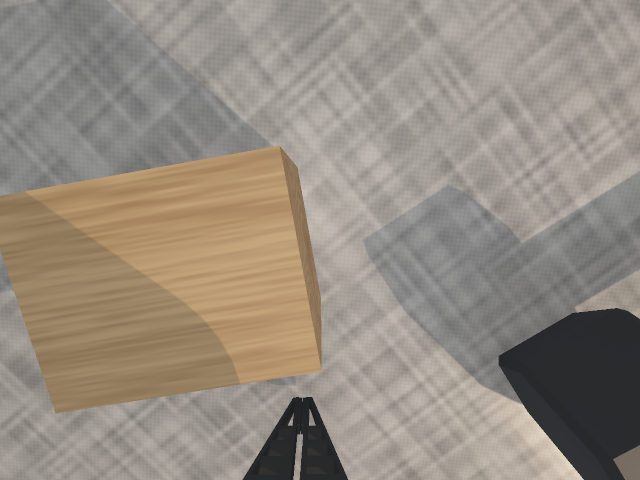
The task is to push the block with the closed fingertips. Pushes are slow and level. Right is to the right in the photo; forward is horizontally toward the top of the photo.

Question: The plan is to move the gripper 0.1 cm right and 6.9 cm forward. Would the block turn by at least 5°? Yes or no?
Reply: Yes

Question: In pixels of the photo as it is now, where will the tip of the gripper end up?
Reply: [304, 265]

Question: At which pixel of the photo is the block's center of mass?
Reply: [202, 263]

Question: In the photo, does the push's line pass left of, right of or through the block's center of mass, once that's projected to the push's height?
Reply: Right of it

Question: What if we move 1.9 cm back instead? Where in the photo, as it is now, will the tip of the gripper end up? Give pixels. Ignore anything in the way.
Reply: [303, 436]

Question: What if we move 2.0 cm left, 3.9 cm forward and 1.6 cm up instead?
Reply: [251, 344]

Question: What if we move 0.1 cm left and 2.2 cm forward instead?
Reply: [300, 360]
